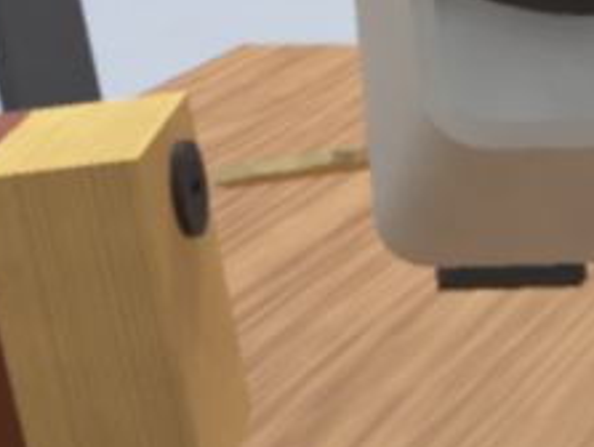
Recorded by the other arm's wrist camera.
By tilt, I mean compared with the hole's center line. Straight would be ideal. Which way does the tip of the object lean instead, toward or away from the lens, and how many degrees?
Toward the lens, 6°

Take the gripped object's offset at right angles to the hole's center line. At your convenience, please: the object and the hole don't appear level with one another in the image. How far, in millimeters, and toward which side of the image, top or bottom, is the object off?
Toward the top, 1.2 mm
